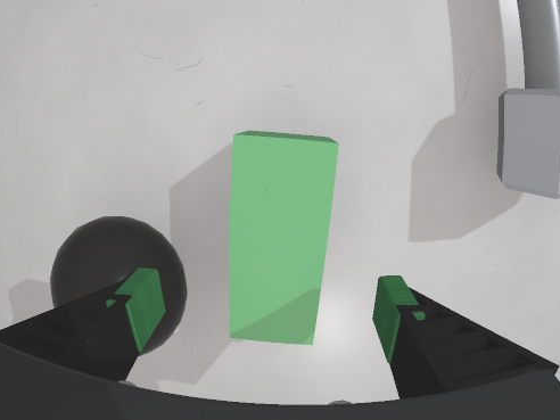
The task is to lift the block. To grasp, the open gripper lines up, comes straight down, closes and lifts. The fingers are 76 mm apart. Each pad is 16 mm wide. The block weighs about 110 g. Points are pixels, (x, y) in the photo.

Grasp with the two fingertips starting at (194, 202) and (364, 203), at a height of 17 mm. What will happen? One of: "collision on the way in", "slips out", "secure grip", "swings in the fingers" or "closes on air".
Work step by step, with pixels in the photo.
Way in: clear.
The fingers overlap it by 21 mm from their tips.
Width at the pads: 38 mm
Once gripped, the pads press on it head-on.
Weight: about 110 g
Center of mass: (279, 236), 15 mm horizontally from the middle of where it's gripped
The pads can hold that.
Answer: secure grip
